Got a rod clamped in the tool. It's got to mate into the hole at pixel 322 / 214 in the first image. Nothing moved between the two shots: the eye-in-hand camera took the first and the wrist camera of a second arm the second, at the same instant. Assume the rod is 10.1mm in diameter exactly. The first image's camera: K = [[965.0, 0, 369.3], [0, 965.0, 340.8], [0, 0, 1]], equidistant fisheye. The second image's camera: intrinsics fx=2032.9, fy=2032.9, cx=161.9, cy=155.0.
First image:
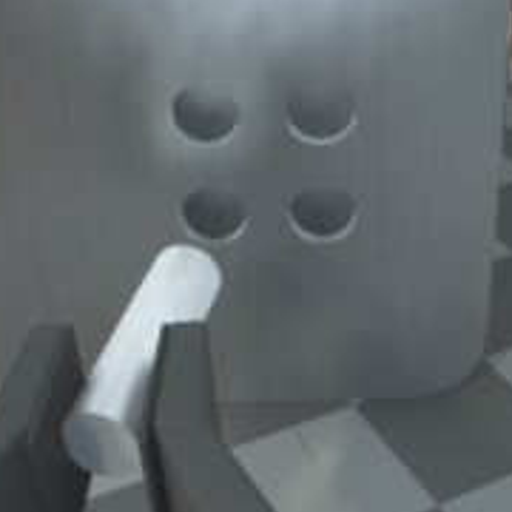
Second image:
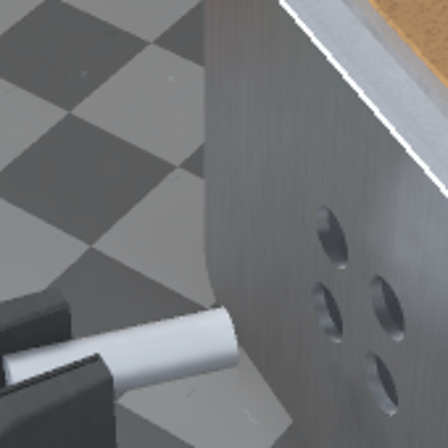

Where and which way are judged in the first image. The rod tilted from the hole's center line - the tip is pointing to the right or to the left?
Right
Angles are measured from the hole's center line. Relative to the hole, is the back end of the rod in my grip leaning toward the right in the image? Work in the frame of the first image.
No
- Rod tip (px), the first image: (187,275)
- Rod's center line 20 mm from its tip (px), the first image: (144,356)
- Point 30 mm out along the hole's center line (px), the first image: (322,322)
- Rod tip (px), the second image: (229,337)
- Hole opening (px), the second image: (380,383)
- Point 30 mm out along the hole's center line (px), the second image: (216,447)
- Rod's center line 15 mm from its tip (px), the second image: (142,356)
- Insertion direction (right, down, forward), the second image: [0.90, -0.30, 0.31]
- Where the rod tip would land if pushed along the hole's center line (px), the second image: (321,302)
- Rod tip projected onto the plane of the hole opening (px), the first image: (199,216)
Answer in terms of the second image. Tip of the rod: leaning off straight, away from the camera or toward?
Toward
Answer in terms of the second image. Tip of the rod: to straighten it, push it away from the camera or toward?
Away
